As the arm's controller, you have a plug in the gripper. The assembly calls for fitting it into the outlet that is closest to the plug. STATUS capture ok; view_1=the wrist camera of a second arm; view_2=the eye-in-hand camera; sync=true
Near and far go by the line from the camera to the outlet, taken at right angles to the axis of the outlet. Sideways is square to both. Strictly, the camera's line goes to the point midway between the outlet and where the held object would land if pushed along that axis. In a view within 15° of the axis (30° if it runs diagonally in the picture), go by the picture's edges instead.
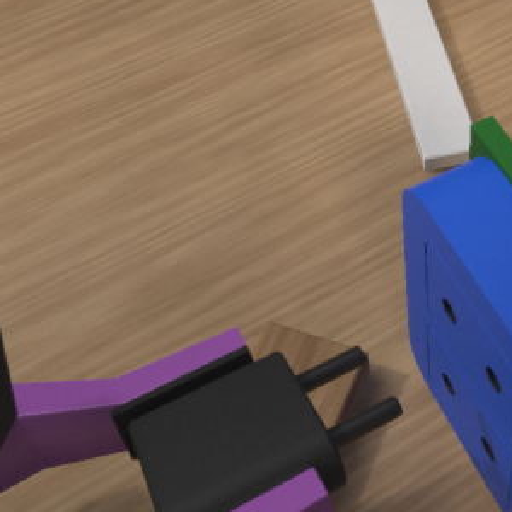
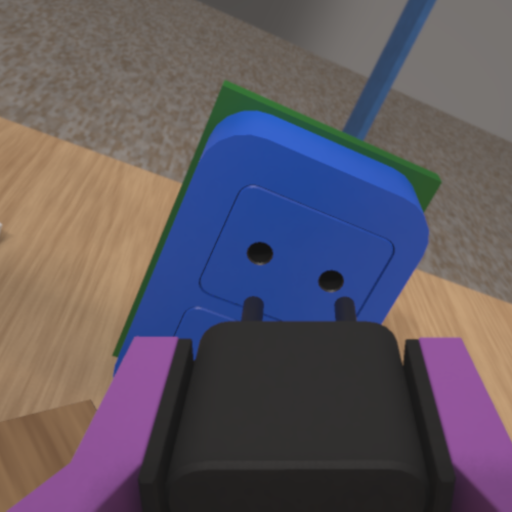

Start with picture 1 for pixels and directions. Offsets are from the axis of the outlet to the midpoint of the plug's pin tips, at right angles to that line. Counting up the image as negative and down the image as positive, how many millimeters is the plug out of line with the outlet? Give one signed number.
-2.4 mm

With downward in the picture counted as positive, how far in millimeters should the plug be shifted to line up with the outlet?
+2.4 mm

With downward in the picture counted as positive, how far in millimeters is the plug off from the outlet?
-2.4 mm

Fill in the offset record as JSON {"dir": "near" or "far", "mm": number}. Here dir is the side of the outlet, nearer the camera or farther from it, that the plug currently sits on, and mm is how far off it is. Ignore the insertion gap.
{"dir": "near", "mm": 3.3}
